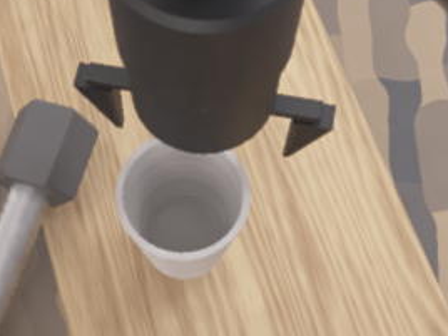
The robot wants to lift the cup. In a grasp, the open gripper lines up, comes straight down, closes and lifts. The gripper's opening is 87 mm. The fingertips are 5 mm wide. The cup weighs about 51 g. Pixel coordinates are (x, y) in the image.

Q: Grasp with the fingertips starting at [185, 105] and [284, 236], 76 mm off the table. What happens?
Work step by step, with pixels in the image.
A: Way in: clear.
The fingers overlap it by 7 mm from their tips.
They meet a corner or a slope.
That's too steep for friction to hold.
Answer: It slips out as the fingers close.
